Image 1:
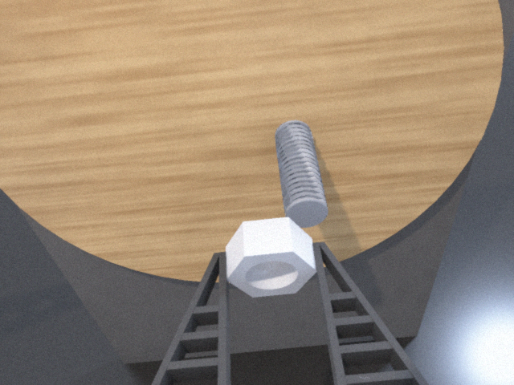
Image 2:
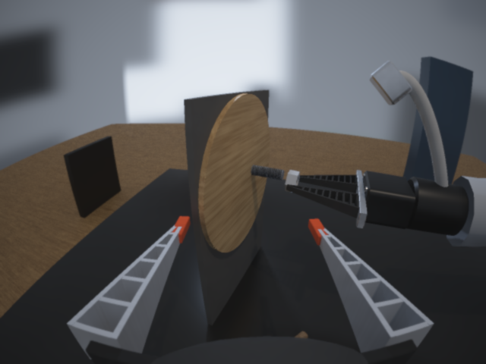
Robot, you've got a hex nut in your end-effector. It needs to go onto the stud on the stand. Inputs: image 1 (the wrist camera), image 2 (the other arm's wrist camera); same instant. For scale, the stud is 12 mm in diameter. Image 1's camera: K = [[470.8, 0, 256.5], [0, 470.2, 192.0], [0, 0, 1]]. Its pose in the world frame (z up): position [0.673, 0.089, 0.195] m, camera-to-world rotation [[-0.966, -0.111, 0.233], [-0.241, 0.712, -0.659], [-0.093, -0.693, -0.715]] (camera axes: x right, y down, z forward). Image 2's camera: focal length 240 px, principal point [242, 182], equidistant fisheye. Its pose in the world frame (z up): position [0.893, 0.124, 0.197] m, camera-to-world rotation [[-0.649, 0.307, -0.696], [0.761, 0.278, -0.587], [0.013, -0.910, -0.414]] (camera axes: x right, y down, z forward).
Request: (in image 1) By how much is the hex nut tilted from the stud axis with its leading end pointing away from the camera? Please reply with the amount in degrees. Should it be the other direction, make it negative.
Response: -3
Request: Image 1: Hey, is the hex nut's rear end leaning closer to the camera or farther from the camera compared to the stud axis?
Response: farther
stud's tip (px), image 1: [306, 214]
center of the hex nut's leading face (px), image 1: [268, 241]
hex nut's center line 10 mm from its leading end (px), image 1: [271, 275]
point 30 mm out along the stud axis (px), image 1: [324, 314]
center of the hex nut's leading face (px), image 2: [287, 180]
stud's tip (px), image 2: [282, 175]
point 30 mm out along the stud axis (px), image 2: [310, 180]
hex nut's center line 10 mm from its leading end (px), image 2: [297, 182]
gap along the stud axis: 7.7 mm
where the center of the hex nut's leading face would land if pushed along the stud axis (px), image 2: [280, 178]
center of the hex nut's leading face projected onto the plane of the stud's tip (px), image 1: [266, 219]
